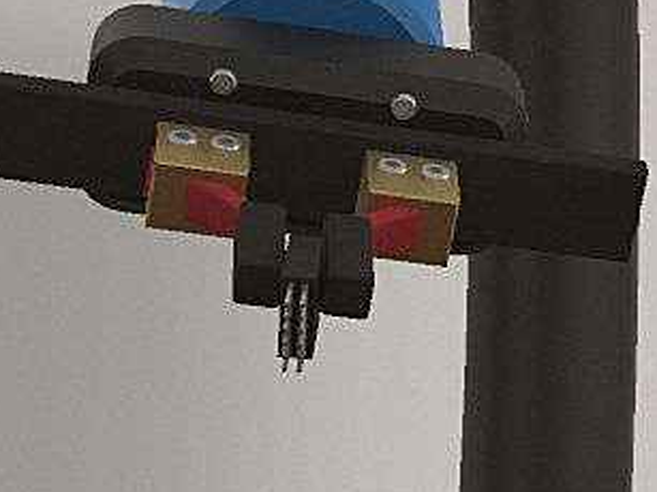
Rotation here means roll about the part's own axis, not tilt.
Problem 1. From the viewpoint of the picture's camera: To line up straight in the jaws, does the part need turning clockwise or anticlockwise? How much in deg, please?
clockwise, 6 deg
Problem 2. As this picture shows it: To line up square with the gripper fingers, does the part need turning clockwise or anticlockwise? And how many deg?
clockwise, 6 deg
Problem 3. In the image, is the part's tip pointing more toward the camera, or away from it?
toward
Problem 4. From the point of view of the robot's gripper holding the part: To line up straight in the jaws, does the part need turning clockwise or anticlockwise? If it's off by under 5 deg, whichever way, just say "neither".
anticlockwise
